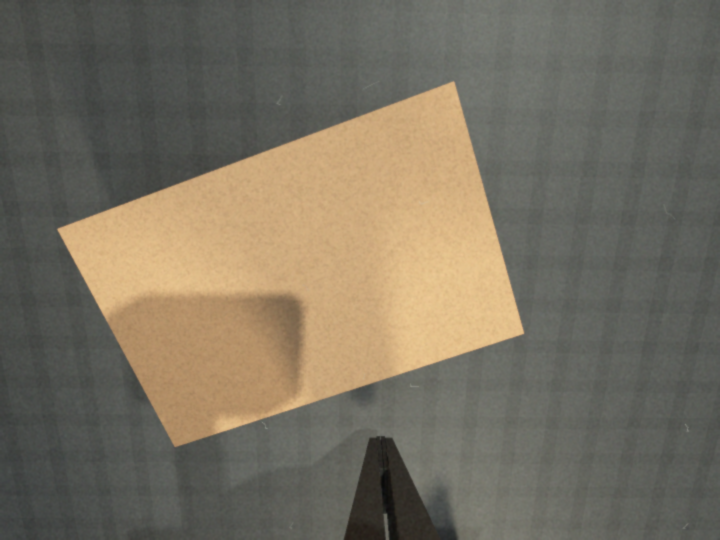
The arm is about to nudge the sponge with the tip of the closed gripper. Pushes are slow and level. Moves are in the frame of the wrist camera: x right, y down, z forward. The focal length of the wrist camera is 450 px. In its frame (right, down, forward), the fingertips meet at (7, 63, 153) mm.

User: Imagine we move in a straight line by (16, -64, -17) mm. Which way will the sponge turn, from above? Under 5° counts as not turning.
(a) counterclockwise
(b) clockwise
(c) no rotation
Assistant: a

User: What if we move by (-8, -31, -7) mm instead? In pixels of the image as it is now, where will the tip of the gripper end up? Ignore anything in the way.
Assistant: (355, 371)

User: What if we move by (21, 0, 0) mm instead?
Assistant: (440, 456)

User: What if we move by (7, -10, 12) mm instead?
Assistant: (398, 415)

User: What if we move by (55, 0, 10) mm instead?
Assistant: (531, 445)

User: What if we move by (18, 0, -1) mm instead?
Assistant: (434, 458)
